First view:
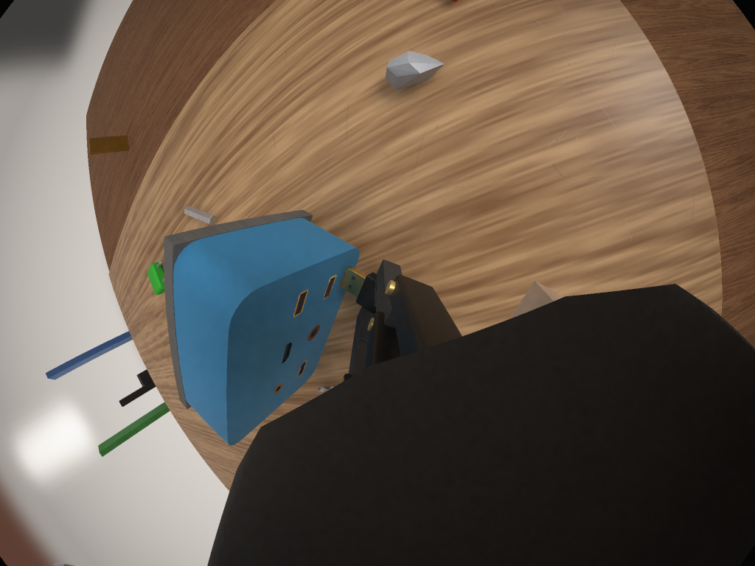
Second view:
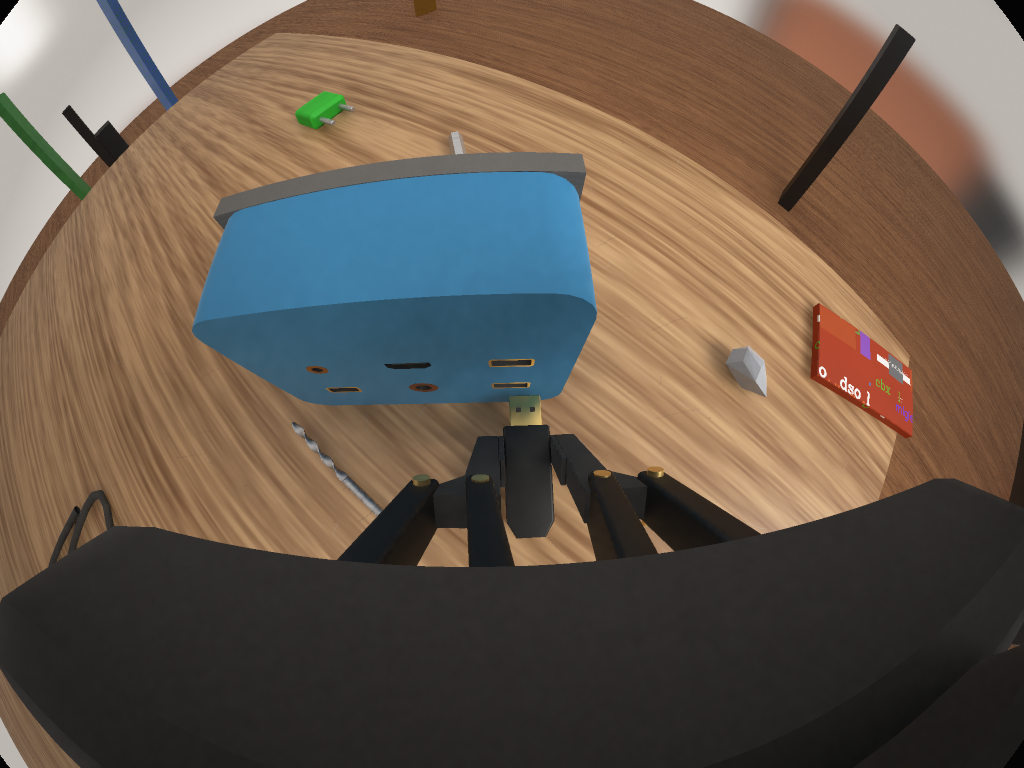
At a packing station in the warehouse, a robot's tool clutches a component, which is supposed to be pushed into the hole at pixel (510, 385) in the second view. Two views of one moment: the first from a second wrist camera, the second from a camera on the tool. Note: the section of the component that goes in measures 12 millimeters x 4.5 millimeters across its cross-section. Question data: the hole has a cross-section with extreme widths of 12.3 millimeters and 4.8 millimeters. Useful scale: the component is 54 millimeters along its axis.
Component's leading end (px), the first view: [345, 275]
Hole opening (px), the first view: [329, 287]
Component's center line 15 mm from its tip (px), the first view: [368, 290]
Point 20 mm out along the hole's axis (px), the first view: [361, 307]
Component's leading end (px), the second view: [524, 396]
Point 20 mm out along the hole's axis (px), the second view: [512, 439]
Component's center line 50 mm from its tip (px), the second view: [530, 527]
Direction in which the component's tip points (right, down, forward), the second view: [-0.04, -0.96, 0.28]
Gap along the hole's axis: 2 mm
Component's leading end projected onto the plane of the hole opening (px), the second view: [524, 391]
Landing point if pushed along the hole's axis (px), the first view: [341, 273]
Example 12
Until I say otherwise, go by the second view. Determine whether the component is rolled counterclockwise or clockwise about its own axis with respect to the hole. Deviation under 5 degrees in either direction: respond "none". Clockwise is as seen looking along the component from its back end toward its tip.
none
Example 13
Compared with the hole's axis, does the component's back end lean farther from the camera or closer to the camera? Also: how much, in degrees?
0 degrees
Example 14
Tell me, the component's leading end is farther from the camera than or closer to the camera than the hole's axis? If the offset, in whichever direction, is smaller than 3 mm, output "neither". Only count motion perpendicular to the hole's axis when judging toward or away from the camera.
Farther
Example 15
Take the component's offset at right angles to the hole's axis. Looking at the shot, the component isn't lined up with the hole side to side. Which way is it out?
Right
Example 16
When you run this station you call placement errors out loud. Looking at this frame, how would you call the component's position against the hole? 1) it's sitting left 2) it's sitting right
2
